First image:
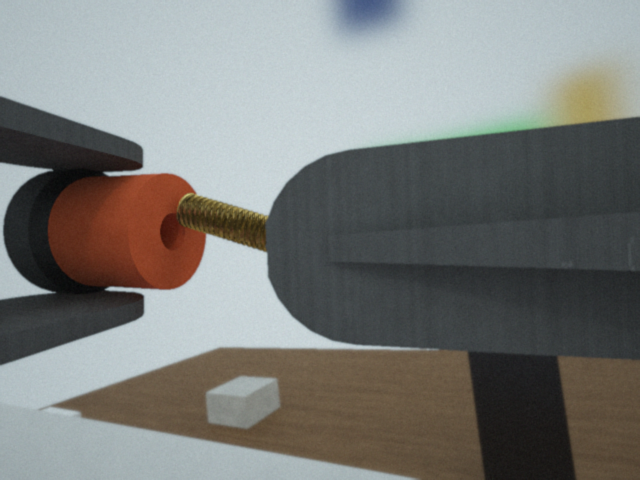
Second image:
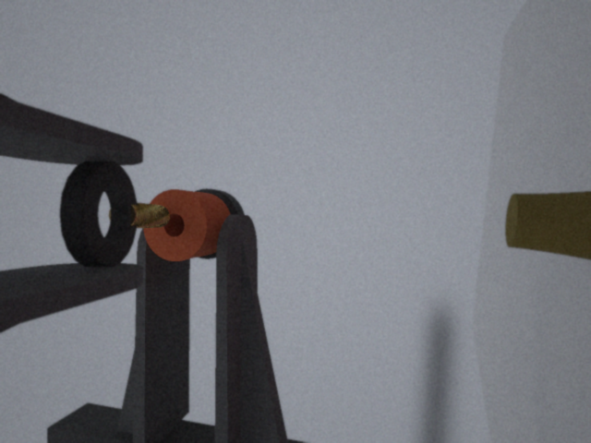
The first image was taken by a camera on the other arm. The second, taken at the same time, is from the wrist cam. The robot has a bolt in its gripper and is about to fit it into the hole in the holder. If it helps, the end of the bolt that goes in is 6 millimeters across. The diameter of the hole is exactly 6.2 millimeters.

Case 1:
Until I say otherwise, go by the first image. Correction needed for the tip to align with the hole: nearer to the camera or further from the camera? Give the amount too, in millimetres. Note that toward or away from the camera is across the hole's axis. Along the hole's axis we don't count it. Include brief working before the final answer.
The first image: tip at [186, 209], hole at [173, 231]
The second image: tip at [159, 216], hole at [174, 225]
Let g be the gap along the axis, d the offset away from the first image's camera, and s the offset downward in the first image
s ≈ -3.7 mm
In the first image it looks 2.1 mm out along the axis: 0.79 g + 0.62 d + 0.02 s = 2.1
In the second image it looks -2.6 mm across the axis (down is positive): -1.0 d + 0.02 s = -2.6
Solving: g = 0.8 mm, d = 2.5 mm
=> Nearer, 2.5 mm
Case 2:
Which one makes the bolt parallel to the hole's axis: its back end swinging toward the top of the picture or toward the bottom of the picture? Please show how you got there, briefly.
Tip at [186, 209]
10 mm back along its center line: [237, 225]
If it were straight, that would be at [239, 208]
The difference has a component of 16.5 px toward the bottom of the picture
At about 6.14 px/mm, that's 16.5 / 6.14 = 2.7 mm
Its back end leans asin(2.7 / 10) = 16° that way, so its tip points toward the top of the picture
=> Up
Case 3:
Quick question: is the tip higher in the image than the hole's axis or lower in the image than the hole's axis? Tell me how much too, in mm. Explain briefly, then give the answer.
Tip at [186, 209], hole at [173, 231]
Gap along the axis ≈ 0.9 mm
Pushed straight in, it lands at [182, 209]
Its miss has a component of 22.3 px toward the top of the picture
Scale that way ≈ 5.96 px/mm
Offset = 22.3 / 5.96 = 3.7 mm
=> Higher, 3.7 mm
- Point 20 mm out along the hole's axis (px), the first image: [286, 232]
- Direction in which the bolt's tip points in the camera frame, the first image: [-0.93, -0.28, 0.25]
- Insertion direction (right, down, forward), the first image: [-0.96, -0.01, 0.28]
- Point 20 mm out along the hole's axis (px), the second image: [116, 227]
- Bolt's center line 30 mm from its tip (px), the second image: [93, 213]
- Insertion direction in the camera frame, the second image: [0.25, -0.01, 0.97]
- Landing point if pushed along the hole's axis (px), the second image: [161, 216]
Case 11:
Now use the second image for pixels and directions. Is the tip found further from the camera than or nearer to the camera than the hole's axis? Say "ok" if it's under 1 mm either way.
Further
